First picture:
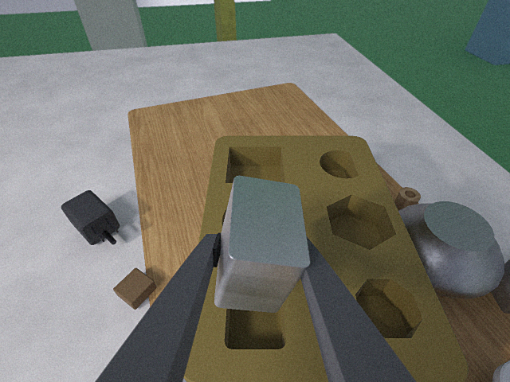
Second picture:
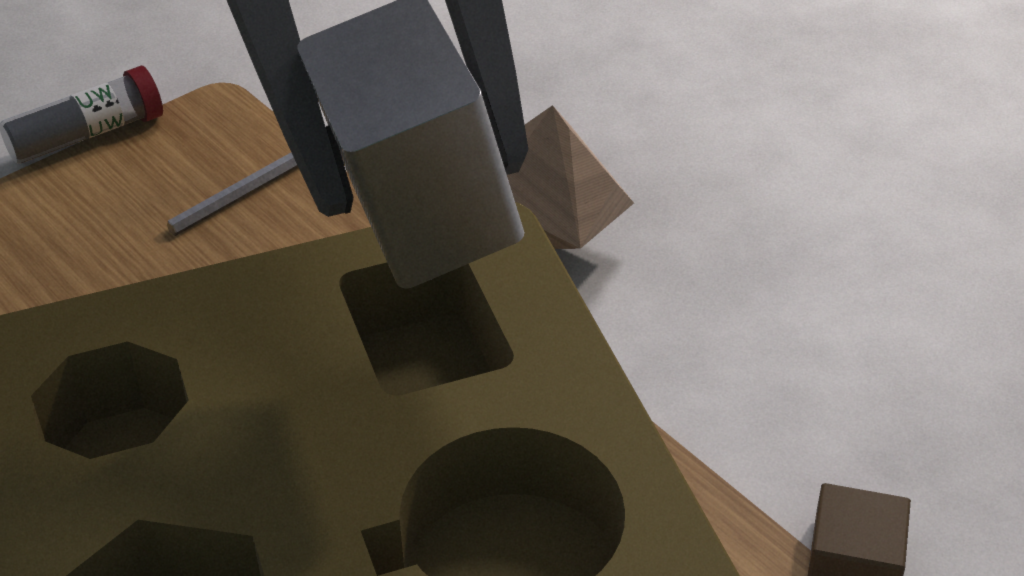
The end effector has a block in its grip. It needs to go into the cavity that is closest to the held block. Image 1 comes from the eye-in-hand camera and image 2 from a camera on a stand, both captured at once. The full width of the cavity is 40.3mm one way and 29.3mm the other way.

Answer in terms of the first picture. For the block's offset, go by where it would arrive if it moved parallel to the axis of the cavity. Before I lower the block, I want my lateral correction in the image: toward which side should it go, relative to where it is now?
The right.

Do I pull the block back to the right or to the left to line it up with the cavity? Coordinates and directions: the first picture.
right

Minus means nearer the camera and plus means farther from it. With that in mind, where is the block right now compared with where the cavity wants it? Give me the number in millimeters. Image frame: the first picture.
+3 mm

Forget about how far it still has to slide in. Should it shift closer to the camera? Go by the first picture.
Yes

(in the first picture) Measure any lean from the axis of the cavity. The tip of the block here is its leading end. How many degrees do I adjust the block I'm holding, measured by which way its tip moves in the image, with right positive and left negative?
13°

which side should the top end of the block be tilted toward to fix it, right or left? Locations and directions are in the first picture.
left
